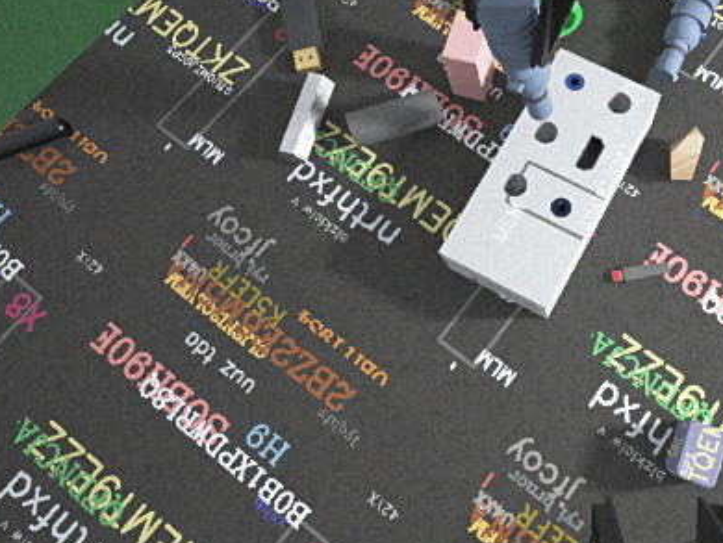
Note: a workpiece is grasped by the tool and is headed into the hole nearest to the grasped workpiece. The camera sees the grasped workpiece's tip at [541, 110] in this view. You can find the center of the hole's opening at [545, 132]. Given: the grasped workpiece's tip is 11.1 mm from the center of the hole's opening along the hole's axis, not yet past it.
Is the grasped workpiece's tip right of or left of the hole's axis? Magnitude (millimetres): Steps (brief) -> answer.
Tip at [541, 110], hole at [545, 132]
Gap along the axis ≈ 11.1 mm
Pushed straight in, it lands at [541, 122]
Its miss has a component of 3.7 px left
Scale that way ≈ 2.11 px/mm
Offset = 3.7 / 2.11 = 1.8 mm
Final answer: left, 1.8 mm
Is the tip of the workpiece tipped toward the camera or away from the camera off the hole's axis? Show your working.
Tip at [541, 110]
50 mm back along its center line: [514, 29]
If it were straight, that would be at [538, 38]
The difference has a component of 11.3 px away from the camera
At about 2.35 px/mm, that's 11.3 / 2.35 = 4.8 mm
Its back end leans asin(4.8 / 50) = 6° that way, so its tip points toward the camera
Final answer: toward
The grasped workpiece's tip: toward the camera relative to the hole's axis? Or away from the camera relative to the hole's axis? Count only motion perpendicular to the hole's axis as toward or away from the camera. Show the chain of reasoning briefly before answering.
Tip at [541, 110], hole at [545, 132]
Gap along the axis ≈ 11.1 mm
Pushed straight in, it lands at [541, 122]
Its miss has a component of 9.3 px away from the camera
Scale that way ≈ 1.91 px/mm
Offset = 9.3 / 1.91 = 4.9 mm
Final answer: away
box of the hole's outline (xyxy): [533, 120, 557, 143]
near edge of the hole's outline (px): [545, 143]
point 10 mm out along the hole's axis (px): [545, 121]
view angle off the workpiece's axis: 37°
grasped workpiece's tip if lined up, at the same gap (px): [545, 120]
